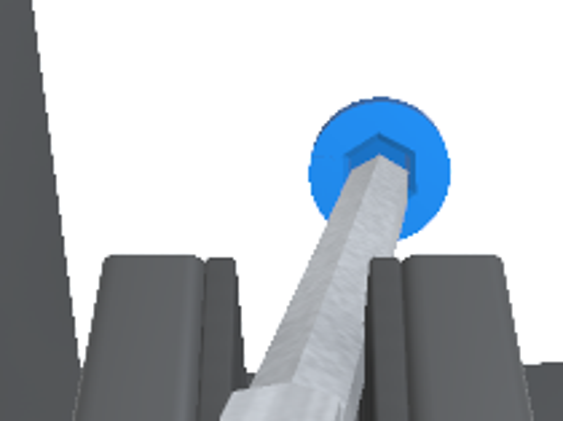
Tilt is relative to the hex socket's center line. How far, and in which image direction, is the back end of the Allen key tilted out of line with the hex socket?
6° to the left

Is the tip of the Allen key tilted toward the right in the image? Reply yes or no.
yes

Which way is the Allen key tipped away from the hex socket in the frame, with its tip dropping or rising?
rising
